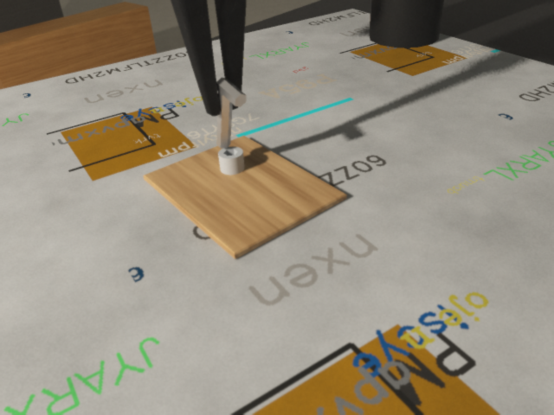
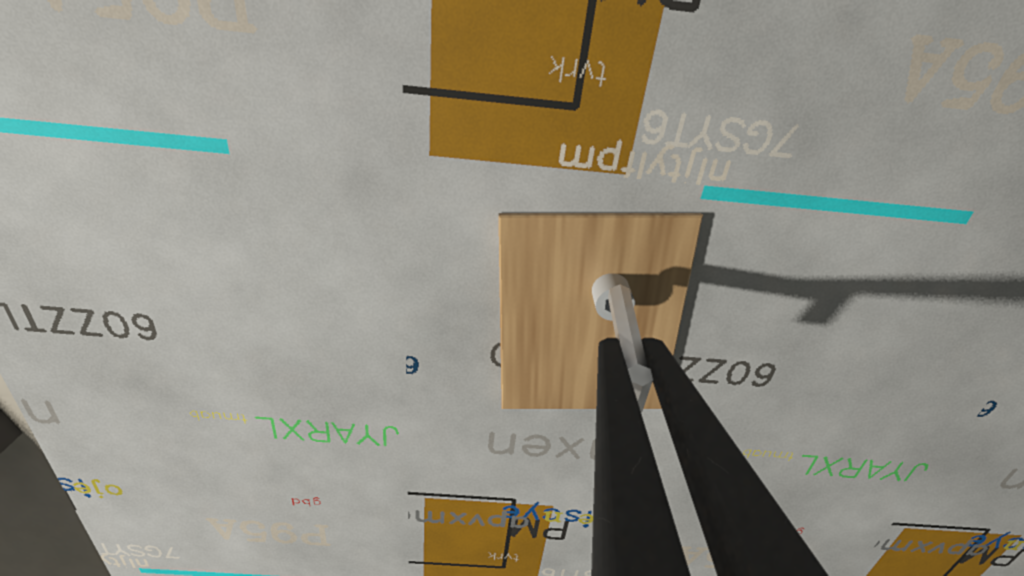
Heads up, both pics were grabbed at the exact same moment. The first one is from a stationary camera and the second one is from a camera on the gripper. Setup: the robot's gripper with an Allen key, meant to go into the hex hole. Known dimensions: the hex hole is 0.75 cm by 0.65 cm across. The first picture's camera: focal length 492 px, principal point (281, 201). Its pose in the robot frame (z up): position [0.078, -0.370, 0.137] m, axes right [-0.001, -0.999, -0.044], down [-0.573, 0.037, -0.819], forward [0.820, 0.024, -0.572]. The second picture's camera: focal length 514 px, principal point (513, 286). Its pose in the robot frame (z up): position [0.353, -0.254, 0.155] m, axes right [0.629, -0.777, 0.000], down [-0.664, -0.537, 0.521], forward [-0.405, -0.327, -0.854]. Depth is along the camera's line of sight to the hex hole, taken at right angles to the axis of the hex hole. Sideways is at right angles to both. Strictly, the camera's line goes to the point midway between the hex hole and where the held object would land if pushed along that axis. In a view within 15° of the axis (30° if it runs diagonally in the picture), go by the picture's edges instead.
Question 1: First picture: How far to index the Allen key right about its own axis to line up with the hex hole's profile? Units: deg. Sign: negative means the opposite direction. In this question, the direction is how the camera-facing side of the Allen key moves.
0

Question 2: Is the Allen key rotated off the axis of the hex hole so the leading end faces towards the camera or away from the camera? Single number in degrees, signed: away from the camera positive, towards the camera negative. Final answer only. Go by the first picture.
12

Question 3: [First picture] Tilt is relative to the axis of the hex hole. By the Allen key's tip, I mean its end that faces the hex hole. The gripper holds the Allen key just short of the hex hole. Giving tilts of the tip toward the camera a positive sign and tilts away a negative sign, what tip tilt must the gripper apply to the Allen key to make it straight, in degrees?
+12°

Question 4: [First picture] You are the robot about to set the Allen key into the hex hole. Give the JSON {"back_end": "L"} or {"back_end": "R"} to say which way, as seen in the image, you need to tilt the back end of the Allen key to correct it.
{"back_end": "L"}

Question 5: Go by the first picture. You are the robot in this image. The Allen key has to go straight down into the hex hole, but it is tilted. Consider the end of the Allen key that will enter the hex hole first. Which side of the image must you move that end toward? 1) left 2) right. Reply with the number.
2

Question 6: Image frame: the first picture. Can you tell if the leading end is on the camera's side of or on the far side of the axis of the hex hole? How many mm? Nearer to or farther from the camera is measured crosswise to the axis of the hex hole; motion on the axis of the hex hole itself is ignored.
Far side, 5.5 mm
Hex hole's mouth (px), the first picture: (230, 152)
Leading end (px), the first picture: (223, 144)
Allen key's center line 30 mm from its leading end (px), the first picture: (225, 96)
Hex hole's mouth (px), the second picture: (615, 304)
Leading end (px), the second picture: (618, 291)
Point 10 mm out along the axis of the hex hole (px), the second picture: (620, 322)
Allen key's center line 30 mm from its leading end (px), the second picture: (634, 368)
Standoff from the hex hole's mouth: 1.9 mm
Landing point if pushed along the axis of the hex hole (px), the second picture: (617, 288)
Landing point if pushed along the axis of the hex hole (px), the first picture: (223, 148)
